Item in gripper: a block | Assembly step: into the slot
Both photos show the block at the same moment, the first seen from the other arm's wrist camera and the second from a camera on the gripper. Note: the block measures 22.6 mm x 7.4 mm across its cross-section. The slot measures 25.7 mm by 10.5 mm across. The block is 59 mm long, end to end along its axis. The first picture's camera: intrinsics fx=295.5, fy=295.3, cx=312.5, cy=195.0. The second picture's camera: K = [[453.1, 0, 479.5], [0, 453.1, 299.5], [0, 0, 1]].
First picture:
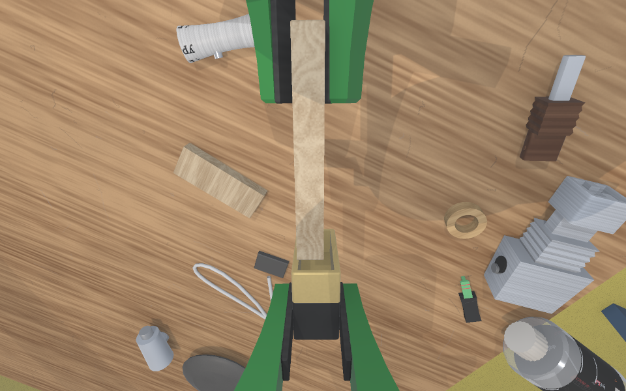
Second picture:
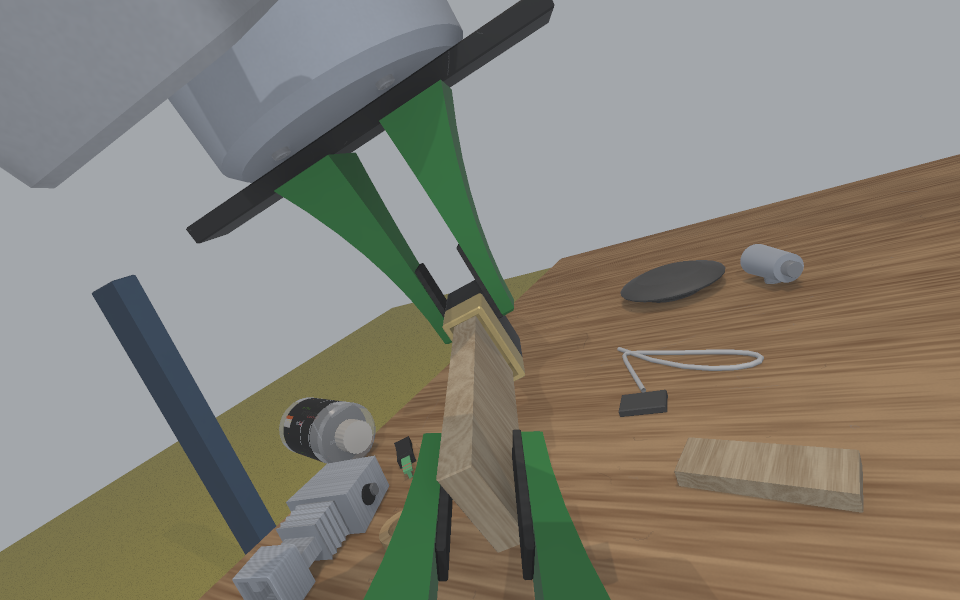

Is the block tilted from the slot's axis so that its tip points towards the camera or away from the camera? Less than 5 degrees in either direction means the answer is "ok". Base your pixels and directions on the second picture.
ok
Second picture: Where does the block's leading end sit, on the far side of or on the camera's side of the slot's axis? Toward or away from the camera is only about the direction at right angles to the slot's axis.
camera's side
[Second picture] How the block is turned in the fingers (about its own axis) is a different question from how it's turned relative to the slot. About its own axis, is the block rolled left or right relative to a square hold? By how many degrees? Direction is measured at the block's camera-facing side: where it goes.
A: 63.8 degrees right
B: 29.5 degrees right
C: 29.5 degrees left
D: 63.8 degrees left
C
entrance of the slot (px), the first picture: (315, 247)
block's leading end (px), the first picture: (310, 241)
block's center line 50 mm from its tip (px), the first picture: (309, 67)
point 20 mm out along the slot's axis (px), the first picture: (315, 189)
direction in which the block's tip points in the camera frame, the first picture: [0.01, 0.94, 0.33]
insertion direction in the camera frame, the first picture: [0.01, 0.94, 0.33]
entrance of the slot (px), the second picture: (484, 352)
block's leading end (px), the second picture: (484, 349)
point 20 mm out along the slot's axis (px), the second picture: (485, 390)
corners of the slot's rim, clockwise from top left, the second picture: (449, 328), (478, 313), (518, 374), (490, 388)
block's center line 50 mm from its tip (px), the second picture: (485, 476)
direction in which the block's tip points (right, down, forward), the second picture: [0.00, -0.42, 0.91]
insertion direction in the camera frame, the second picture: [0.00, -0.42, 0.91]
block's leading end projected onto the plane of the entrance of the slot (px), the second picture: (484, 342)
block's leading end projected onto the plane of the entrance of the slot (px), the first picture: (310, 252)
